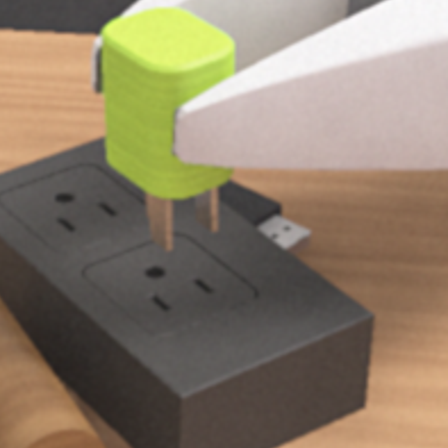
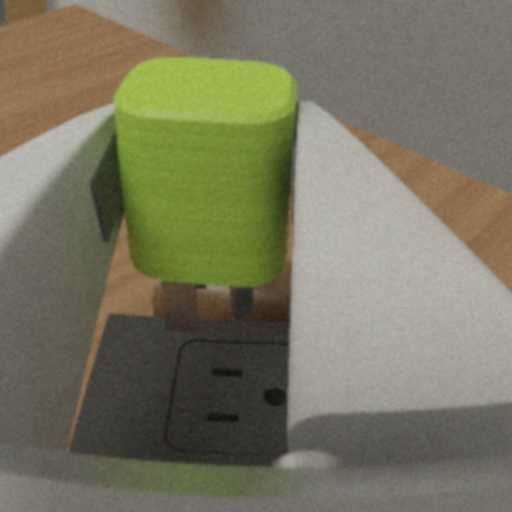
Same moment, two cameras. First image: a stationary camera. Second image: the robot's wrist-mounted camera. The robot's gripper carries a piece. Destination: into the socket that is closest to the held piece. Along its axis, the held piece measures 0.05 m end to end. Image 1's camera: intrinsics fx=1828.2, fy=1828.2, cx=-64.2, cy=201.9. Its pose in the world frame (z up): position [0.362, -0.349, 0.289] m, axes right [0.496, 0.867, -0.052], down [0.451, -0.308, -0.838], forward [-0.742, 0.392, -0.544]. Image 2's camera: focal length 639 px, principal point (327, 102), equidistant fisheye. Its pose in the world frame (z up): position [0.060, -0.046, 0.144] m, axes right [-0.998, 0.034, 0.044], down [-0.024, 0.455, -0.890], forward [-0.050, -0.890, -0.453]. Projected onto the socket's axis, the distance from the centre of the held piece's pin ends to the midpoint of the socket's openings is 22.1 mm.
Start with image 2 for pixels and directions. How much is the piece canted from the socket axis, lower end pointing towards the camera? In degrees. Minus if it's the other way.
1

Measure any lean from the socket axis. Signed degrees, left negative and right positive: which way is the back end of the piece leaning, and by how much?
+2°

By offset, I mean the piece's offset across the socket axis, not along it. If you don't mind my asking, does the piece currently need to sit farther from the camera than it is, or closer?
closer

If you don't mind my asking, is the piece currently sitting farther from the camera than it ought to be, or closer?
farther
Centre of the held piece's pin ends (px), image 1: (171, 226)
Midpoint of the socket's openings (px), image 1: (169, 282)
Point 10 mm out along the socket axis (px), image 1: (169, 248)
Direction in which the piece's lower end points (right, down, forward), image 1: [0.09, 0.85, 0.53]
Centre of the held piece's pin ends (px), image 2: (212, 309)
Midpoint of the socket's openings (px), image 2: (248, 394)
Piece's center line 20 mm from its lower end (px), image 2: (209, 232)
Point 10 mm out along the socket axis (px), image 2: (247, 366)
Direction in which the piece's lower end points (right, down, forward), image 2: [-0.08, 0.90, 0.43]
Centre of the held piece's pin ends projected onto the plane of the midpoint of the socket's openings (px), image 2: (219, 376)
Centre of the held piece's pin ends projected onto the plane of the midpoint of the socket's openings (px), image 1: (169, 303)

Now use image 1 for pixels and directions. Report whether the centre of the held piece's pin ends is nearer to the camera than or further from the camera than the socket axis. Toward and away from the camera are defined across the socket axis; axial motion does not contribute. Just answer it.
Nearer
